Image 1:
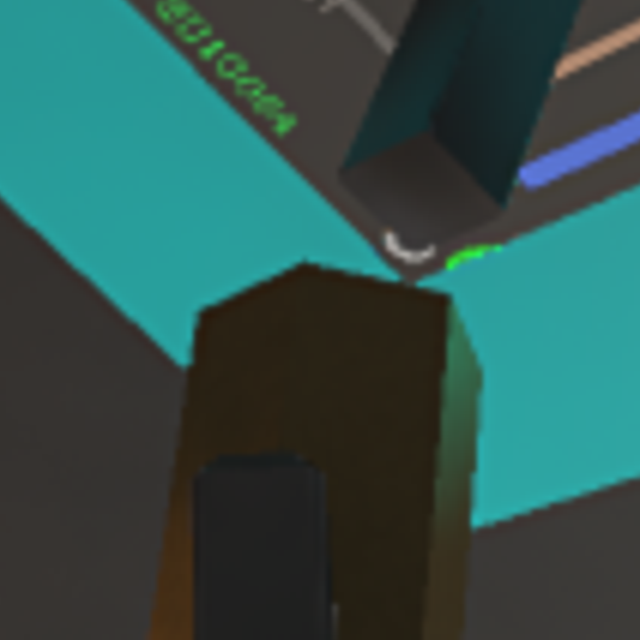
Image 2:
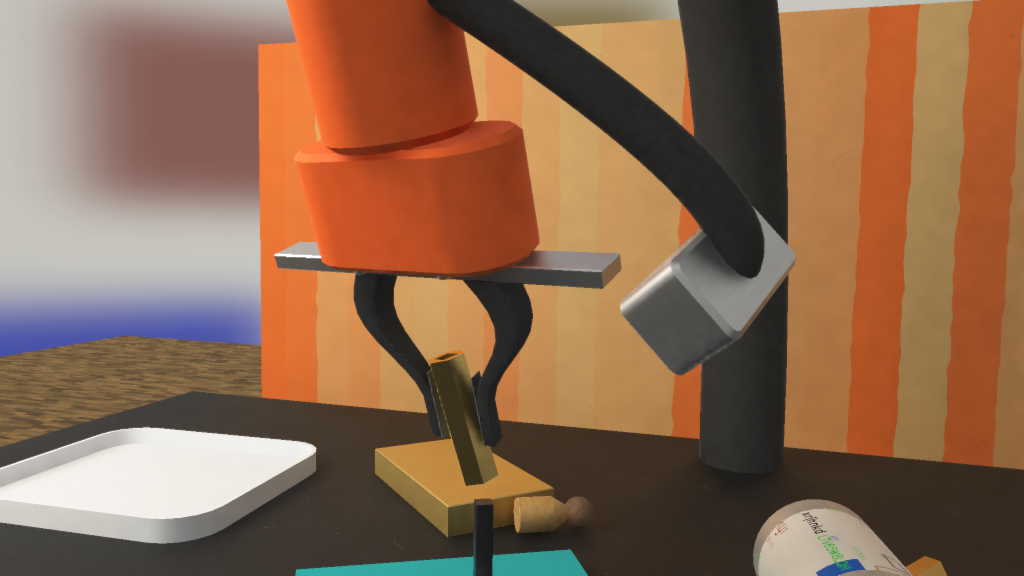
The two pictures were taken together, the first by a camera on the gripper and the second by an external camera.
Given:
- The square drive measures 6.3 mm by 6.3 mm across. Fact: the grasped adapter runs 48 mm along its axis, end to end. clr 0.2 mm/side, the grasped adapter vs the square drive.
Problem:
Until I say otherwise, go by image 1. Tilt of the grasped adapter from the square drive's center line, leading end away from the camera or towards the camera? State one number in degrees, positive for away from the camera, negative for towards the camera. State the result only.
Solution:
-9
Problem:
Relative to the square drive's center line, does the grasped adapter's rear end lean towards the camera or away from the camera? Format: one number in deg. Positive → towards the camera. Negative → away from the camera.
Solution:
-9
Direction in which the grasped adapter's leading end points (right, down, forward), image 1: [0.14, -0.88, 0.45]
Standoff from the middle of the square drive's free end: 8 mm
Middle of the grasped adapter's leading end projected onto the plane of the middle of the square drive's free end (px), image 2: (480, 499)
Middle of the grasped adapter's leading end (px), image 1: (341, 337)
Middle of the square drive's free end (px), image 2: (483, 501)
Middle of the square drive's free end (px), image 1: (419, 194)
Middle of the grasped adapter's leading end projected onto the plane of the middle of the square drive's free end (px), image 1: (387, 225)
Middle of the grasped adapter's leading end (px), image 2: (480, 477)
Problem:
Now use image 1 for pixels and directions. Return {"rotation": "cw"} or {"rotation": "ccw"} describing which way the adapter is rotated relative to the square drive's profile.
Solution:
{"rotation": "ccw"}
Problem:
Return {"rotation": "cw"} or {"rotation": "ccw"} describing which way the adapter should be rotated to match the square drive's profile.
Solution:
{"rotation": "cw"}
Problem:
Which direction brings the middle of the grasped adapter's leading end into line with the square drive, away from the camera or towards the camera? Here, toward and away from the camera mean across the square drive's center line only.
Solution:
Towards
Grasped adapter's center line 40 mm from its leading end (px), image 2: (451, 376)
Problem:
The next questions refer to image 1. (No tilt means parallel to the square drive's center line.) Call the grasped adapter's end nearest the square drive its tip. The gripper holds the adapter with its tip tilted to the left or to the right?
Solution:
The tip is tilted to the left.
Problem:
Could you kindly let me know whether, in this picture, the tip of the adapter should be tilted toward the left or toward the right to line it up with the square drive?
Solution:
The tip should be tilted toward the right.
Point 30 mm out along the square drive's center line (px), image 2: (484, 421)
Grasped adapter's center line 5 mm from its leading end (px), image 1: (331, 425)
